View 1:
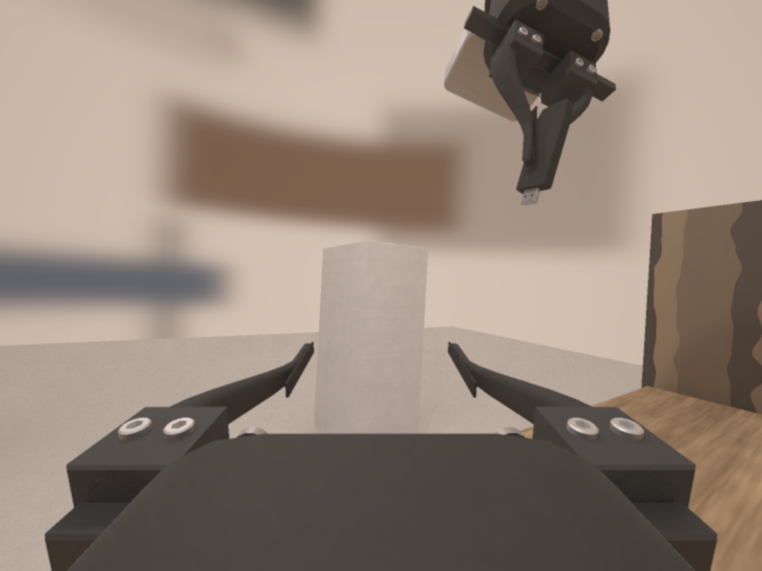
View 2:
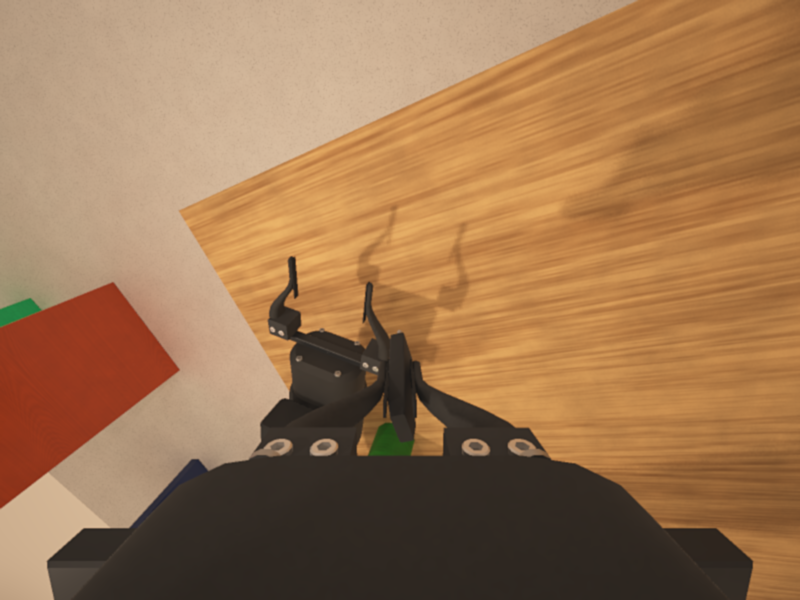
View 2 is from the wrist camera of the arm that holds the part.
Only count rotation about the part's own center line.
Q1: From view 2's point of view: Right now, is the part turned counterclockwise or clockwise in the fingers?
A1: Counterclockwise

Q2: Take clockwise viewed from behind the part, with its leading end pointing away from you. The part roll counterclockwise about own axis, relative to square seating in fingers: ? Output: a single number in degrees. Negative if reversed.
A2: 15

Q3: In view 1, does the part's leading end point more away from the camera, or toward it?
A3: Toward
